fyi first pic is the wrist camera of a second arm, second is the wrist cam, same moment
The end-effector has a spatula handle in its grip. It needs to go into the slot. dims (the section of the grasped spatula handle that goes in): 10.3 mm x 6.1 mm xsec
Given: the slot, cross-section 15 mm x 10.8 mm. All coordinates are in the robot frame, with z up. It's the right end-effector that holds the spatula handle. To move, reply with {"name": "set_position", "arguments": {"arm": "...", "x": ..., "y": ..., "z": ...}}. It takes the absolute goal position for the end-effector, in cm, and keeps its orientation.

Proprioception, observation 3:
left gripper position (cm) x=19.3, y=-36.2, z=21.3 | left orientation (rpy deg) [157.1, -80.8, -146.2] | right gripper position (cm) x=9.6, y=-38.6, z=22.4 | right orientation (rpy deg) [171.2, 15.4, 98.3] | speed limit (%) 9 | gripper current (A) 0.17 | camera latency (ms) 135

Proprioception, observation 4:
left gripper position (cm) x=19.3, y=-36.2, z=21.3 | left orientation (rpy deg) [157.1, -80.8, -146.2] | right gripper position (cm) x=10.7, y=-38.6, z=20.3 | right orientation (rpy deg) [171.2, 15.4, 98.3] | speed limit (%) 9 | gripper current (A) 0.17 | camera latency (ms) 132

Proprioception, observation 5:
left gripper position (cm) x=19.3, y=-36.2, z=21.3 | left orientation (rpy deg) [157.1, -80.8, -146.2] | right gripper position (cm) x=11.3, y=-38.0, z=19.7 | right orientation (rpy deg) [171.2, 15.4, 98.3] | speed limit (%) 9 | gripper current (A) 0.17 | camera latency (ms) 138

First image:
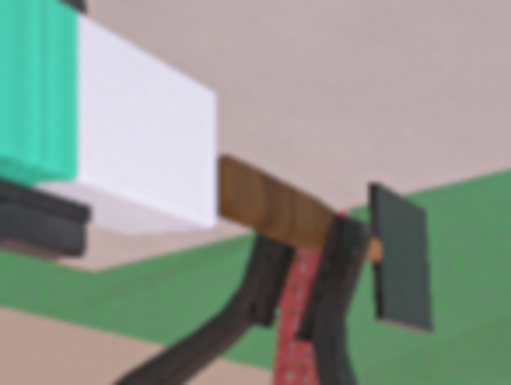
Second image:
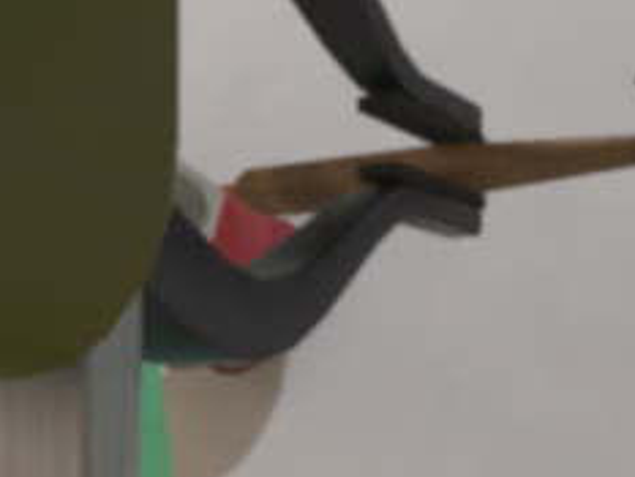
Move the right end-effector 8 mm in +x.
{"name": "set_position", "arguments": {"arm": "right", "x": 12.1, "y": -38.0, "z": 19.7}}

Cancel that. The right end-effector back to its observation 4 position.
{"name": "set_position", "arguments": {"arm": "right", "x": 10.7, "y": -38.6, "z": 20.3}}
